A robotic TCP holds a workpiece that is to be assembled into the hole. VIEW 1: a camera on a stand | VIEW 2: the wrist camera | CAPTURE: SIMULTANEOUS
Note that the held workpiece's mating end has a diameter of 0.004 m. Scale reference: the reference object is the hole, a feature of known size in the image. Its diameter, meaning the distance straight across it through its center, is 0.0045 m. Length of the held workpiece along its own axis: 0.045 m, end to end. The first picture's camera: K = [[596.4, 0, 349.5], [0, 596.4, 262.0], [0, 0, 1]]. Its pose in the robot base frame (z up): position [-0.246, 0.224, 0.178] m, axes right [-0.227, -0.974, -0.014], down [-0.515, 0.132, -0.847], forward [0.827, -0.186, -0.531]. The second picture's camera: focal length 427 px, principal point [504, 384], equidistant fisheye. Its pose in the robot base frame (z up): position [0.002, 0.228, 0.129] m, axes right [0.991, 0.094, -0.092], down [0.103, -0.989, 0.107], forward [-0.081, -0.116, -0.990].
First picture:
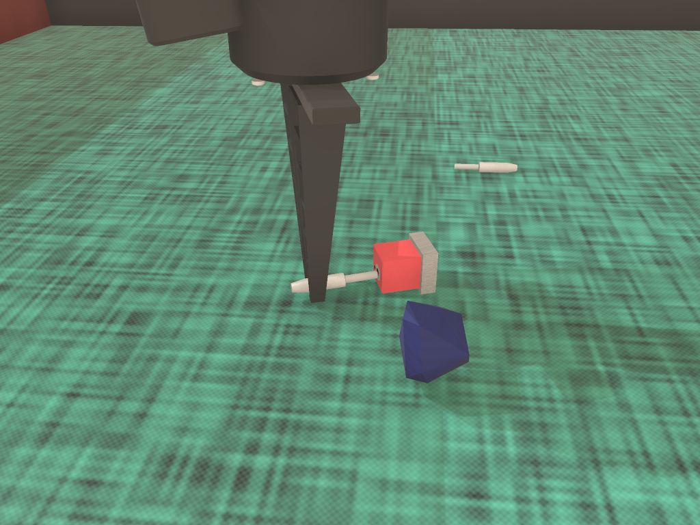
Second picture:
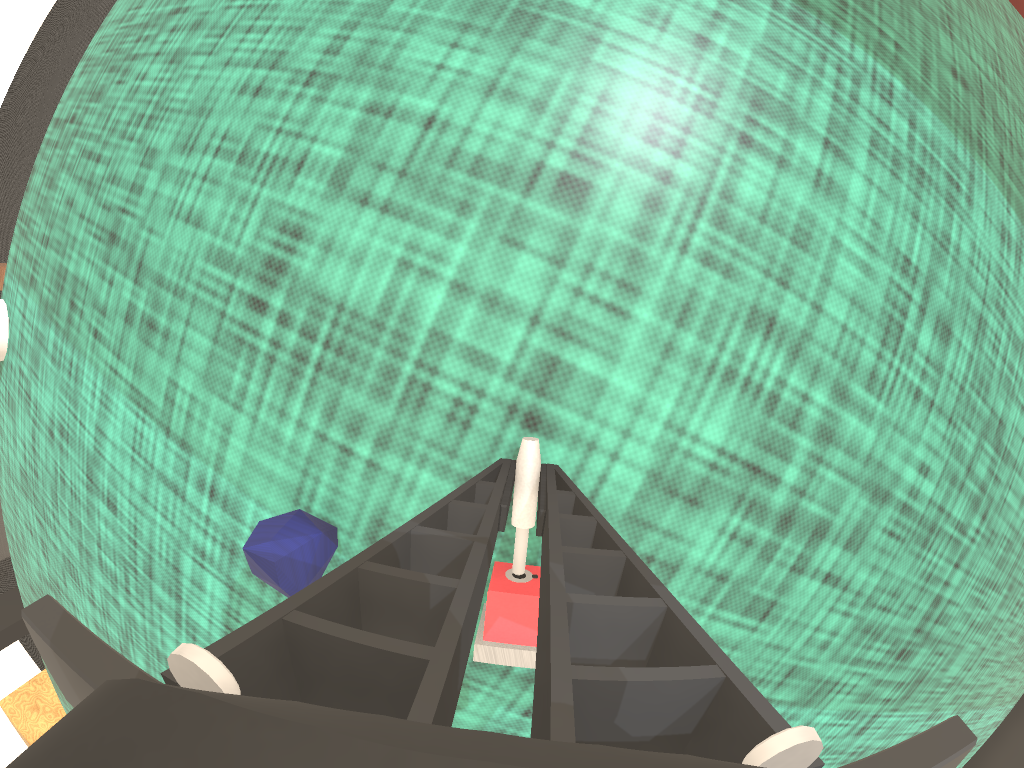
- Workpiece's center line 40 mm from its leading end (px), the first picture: [301, 286]
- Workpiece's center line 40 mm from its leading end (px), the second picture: [529, 455]
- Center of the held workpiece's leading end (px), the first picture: [377, 274]
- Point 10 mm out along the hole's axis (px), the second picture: [522, 548]
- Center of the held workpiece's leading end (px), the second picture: [518, 573]

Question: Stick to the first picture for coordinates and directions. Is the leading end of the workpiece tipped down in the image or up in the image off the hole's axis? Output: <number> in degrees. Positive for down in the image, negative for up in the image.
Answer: -1
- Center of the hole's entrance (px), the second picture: [519, 575]
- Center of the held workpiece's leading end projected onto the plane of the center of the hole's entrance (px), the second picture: [518, 573]
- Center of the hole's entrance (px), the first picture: [377, 272]

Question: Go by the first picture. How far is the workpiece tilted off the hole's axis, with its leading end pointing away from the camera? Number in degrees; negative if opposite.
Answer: 1
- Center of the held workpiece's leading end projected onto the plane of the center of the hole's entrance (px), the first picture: [377, 274]
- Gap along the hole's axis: 0.2 mm
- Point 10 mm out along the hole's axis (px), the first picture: [358, 274]
